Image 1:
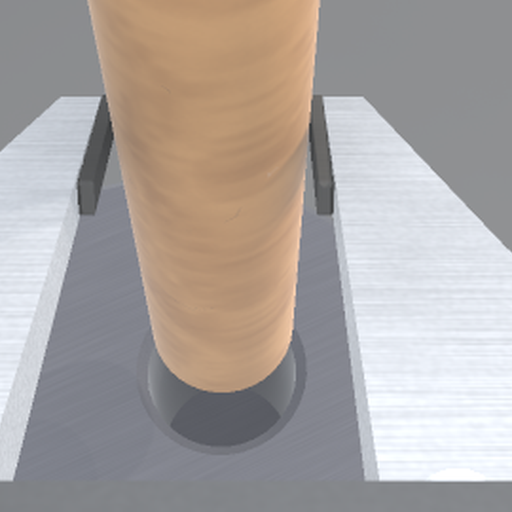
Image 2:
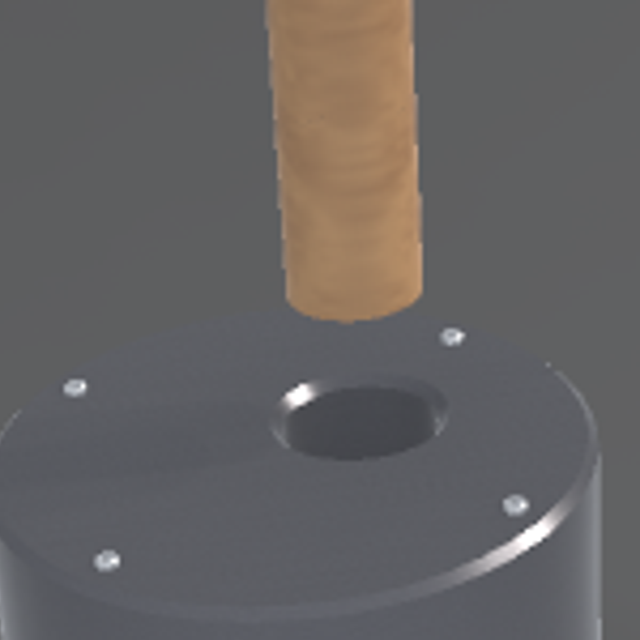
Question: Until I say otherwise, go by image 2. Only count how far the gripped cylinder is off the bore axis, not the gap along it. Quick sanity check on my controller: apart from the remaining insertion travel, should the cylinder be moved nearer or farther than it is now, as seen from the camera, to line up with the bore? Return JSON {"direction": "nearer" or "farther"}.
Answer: {"direction": "farther"}
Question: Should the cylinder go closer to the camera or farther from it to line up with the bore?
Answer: Farther
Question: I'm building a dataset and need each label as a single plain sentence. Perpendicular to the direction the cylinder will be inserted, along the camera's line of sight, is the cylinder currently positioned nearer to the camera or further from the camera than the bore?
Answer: It is positioned nearer to the camera.
